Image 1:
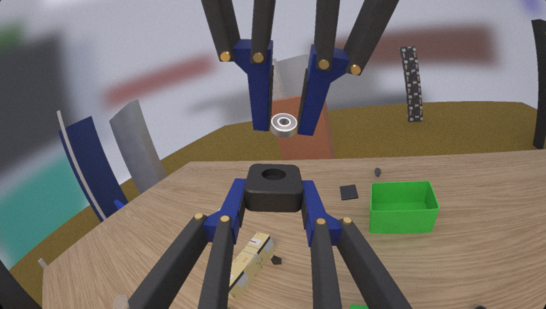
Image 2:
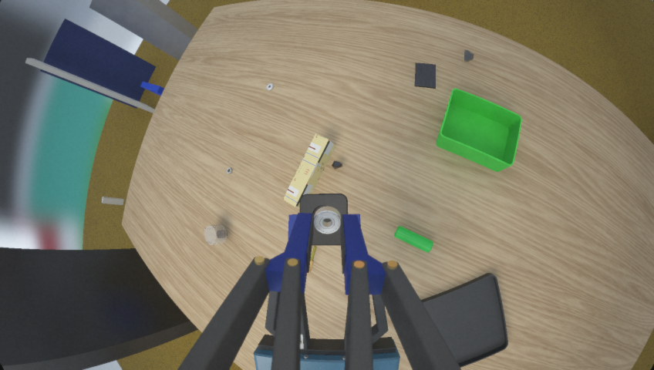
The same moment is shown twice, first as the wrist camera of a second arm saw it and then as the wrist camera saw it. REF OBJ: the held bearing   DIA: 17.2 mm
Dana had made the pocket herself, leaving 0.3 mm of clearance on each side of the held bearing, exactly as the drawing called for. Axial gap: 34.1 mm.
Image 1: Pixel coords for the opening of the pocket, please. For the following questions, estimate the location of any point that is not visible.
[273, 174]
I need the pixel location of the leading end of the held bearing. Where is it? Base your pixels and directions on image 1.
[283, 128]
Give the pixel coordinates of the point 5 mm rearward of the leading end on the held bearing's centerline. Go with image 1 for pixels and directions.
[284, 122]
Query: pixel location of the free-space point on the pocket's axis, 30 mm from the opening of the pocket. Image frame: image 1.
[274, 133]
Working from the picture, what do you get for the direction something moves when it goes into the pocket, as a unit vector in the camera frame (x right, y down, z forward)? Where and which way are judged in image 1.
[-0.02, 0.93, 0.37]
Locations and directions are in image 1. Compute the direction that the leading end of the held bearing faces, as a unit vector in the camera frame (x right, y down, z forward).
[-0.04, 0.62, 0.78]
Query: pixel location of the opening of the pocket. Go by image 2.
[323, 216]
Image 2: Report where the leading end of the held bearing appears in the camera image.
[327, 218]
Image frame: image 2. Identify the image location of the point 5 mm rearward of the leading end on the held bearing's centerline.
[327, 222]
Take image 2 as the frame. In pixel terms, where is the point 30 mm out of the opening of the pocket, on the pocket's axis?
[319, 217]
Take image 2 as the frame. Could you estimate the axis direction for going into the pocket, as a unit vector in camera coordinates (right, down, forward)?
[0.06, 0.12, 0.99]
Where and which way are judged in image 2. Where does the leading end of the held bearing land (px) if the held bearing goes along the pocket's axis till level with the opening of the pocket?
[330, 216]
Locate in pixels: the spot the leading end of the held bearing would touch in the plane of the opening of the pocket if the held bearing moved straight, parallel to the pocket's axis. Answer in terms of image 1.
[281, 174]
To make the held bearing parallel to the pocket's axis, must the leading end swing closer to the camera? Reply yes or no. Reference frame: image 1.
yes
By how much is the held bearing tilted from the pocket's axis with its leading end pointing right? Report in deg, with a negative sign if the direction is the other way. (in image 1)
-2
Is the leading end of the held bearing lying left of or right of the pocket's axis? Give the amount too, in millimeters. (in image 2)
5.5 mm right
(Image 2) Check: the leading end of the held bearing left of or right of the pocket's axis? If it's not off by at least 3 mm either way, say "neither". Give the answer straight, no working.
right
